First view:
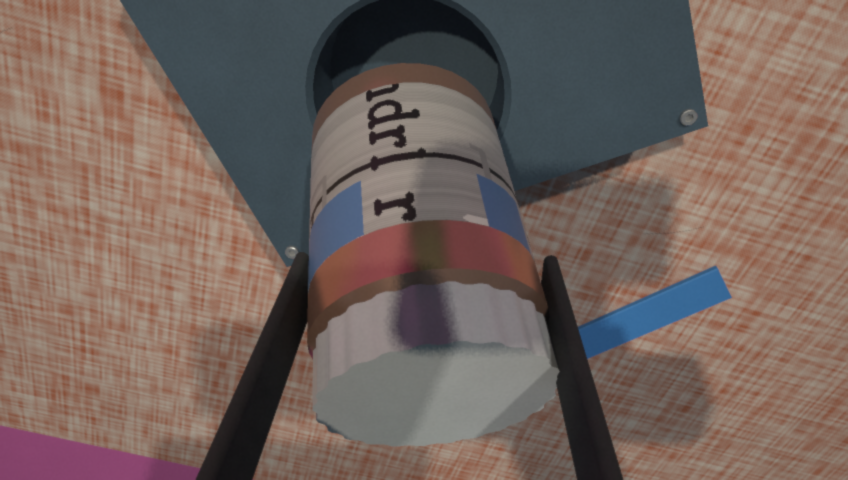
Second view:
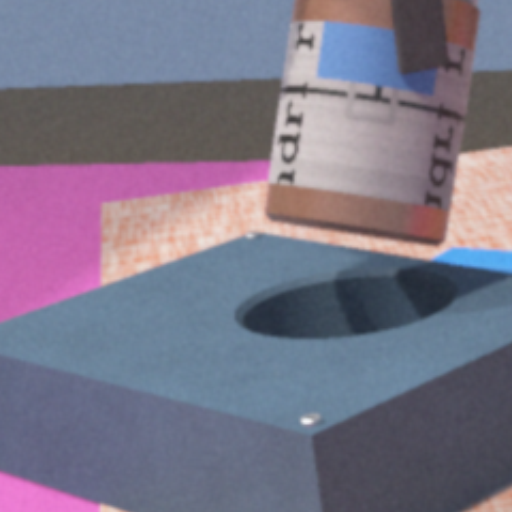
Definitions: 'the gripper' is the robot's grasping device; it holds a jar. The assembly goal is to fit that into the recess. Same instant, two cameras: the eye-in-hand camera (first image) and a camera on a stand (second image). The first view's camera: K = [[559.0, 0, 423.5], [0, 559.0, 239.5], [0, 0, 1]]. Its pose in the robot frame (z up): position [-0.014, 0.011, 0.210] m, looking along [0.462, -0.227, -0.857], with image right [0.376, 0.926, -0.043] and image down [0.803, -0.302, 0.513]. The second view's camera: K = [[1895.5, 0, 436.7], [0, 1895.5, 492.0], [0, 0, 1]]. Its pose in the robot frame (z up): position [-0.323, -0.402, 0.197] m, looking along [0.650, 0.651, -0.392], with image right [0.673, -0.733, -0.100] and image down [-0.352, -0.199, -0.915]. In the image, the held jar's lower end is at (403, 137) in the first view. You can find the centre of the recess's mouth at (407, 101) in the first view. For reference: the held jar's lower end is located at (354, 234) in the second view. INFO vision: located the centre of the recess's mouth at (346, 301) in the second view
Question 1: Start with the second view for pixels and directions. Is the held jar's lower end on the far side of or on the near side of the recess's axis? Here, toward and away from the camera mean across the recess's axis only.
far side
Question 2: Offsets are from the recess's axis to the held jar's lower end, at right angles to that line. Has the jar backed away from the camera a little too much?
Yes
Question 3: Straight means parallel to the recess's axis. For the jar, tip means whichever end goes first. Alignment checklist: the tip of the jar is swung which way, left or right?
left
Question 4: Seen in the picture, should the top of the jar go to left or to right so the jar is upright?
left
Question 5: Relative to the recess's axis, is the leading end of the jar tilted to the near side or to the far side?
near side
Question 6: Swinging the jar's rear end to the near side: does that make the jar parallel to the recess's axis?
yes
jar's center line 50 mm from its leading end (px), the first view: (422, 279)
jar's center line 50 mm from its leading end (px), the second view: (380, 55)
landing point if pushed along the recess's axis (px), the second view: (362, 298)
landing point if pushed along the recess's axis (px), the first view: (408, 116)
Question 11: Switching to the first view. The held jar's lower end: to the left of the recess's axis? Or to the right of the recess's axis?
right
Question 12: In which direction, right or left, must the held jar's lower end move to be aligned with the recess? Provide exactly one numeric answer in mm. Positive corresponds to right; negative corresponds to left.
-1.0
